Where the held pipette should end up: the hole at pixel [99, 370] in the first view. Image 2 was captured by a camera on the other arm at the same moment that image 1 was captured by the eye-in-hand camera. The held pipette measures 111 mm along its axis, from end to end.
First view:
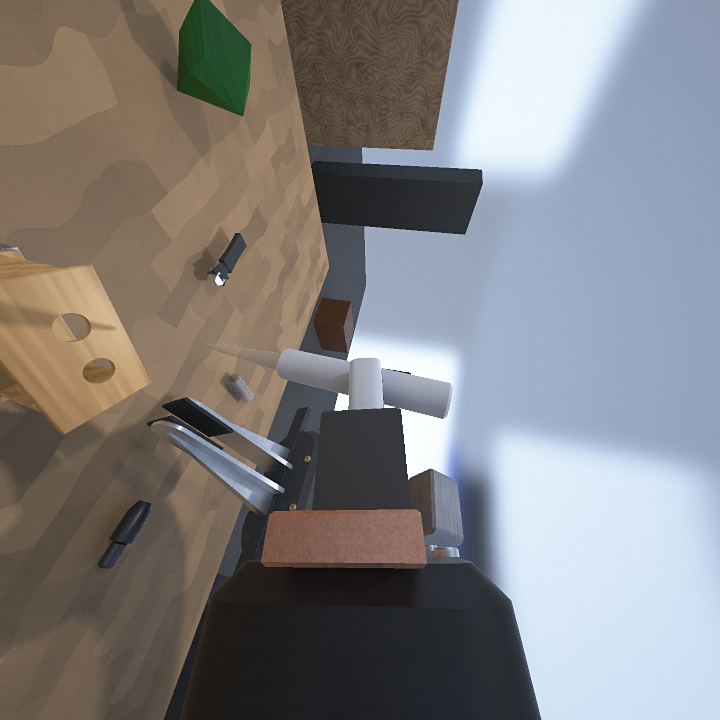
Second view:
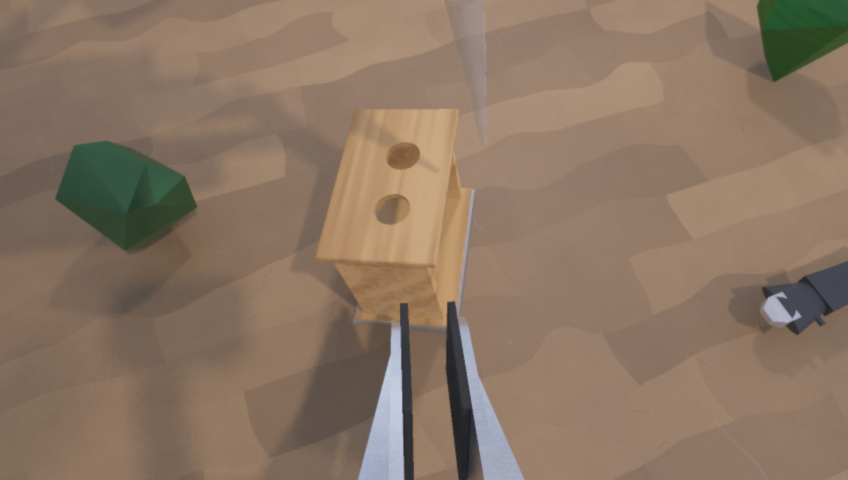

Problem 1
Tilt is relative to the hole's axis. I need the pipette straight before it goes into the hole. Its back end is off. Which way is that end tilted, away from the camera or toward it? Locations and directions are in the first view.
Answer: Toward the camera.
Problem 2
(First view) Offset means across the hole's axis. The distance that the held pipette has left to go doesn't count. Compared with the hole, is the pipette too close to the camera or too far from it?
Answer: Too far
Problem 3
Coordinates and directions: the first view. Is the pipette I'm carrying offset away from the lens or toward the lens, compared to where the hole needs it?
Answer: It's offset away from the lens.
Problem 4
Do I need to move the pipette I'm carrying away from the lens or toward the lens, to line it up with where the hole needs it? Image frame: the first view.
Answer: I need to move it toward the lens.
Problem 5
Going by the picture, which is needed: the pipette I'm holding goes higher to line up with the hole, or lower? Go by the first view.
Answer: lower
